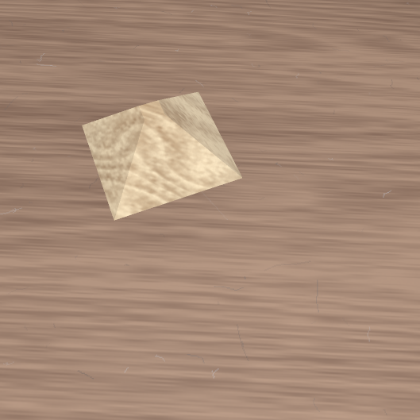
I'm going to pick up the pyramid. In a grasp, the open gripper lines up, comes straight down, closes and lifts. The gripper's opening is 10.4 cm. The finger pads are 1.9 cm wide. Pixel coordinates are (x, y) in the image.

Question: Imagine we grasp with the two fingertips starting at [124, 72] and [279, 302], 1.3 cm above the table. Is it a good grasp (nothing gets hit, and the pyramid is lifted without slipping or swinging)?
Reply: No.
